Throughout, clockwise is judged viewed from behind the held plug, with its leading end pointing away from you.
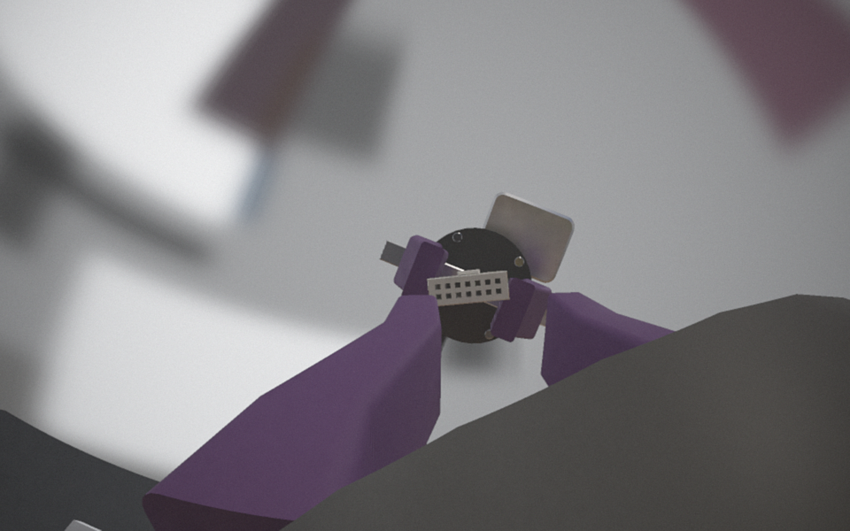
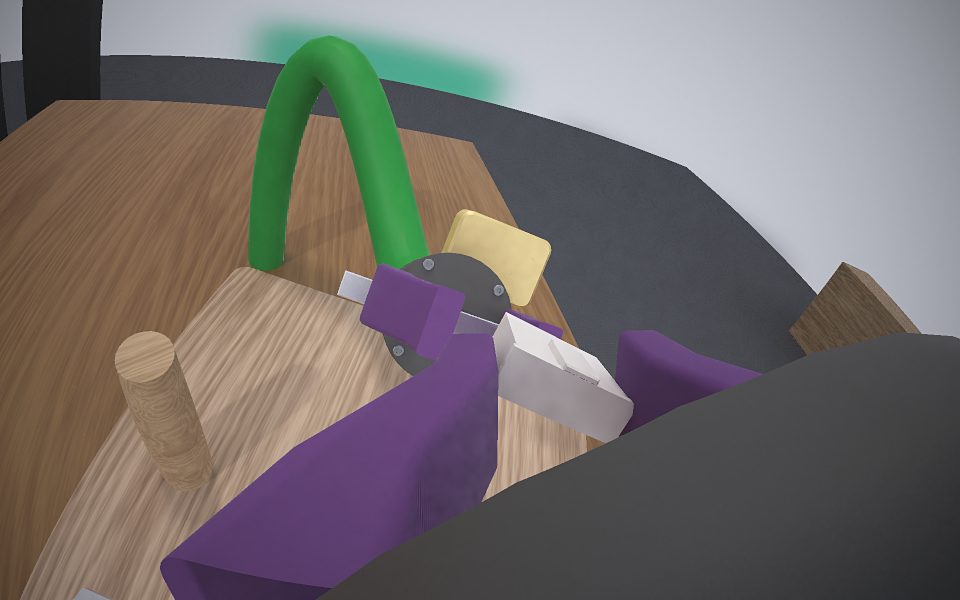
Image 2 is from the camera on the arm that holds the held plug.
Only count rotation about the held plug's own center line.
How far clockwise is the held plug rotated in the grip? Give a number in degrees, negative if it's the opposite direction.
+27.6

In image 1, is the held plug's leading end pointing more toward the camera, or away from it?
toward

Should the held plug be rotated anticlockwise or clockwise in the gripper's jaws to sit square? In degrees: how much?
27.6° anticlockwise
